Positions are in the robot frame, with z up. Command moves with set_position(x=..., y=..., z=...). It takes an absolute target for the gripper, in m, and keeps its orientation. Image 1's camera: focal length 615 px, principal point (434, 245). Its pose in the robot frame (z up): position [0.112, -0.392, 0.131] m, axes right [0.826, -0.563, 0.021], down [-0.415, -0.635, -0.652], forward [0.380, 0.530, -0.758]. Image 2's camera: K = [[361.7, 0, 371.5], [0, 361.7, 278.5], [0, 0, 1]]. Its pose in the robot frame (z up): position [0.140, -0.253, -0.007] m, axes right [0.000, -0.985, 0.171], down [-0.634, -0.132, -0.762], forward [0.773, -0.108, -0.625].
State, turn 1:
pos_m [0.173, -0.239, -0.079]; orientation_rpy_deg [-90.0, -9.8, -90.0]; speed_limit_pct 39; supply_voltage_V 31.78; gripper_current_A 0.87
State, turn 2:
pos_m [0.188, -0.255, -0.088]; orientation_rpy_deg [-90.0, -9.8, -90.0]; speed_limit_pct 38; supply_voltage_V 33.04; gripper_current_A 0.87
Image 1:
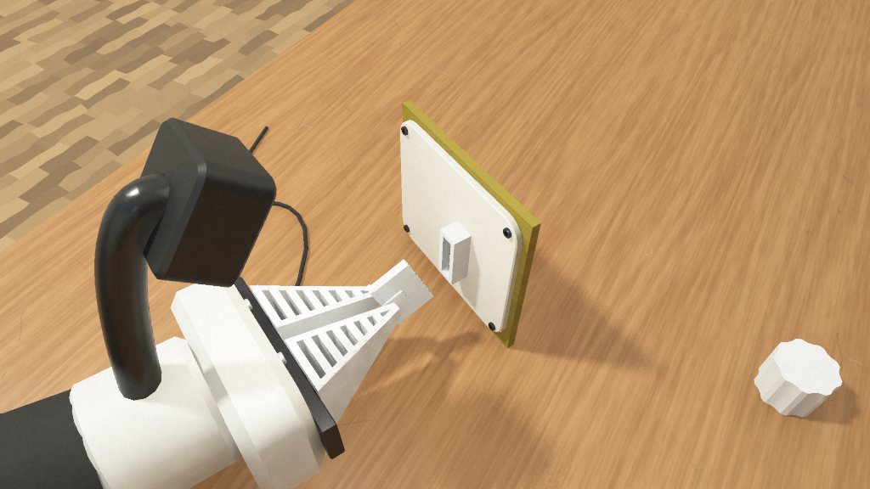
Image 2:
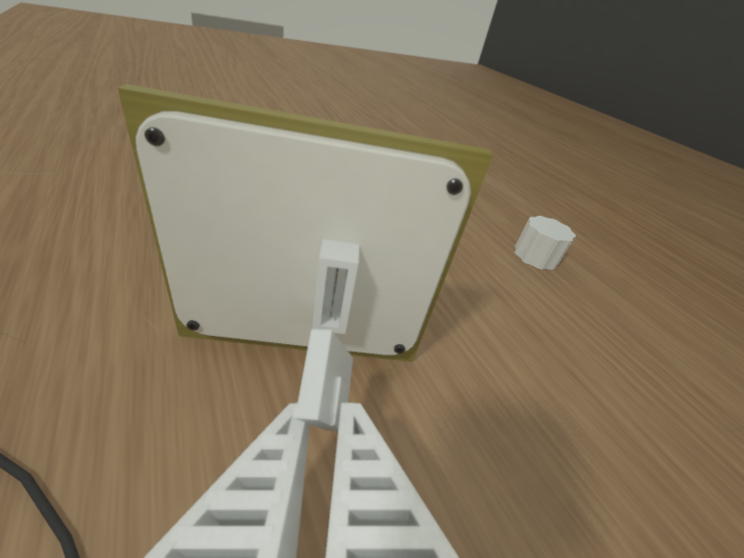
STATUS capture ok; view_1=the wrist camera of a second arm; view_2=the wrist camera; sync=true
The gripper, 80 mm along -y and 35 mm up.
set_position(x=0.188, y=-0.335, z=-0.053)
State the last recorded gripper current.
0.87 A
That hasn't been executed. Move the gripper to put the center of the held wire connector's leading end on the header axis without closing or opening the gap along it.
set_position(x=0.188, y=-0.253, z=-0.086)
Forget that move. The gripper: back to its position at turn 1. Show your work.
Now at [0.188, -0.255, -0.088]
Move by [-0.015, 0.016, 0.009]
x: 0.188 - 0.015 = 0.173
y: -0.255 + 0.016 = -0.239
z: -0.088 + 0.009 = -0.079
Answer: set_position(x=0.173, y=-0.239, z=-0.079)
